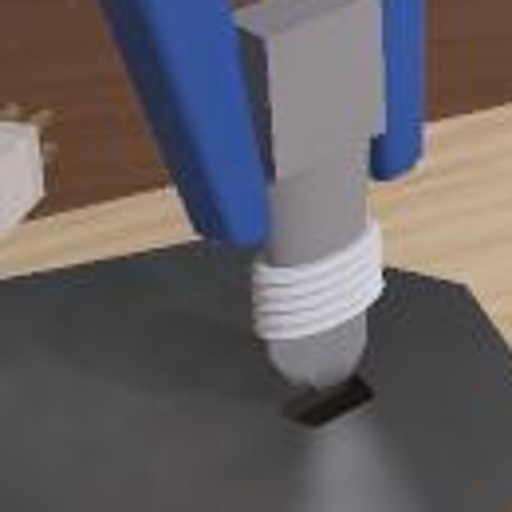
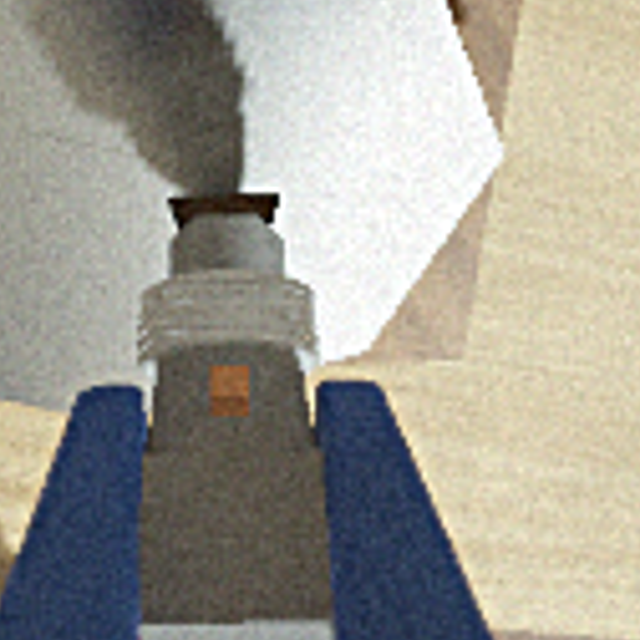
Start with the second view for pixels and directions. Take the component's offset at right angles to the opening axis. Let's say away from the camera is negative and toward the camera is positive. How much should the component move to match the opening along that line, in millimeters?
-1.1 mm
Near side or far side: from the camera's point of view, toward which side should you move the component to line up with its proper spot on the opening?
Far side
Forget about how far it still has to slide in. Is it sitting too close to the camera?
Yes
